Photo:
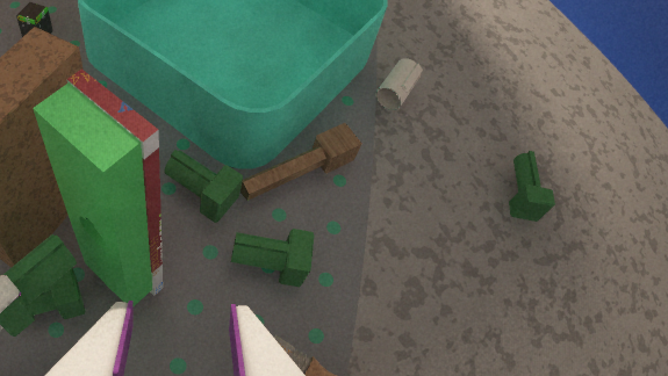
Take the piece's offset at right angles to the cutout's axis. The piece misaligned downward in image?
No
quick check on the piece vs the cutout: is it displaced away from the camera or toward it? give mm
away from the camera, 7 mm
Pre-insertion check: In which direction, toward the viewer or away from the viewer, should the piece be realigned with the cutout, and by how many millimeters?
Toward the viewer, 7 mm
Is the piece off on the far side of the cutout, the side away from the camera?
Yes
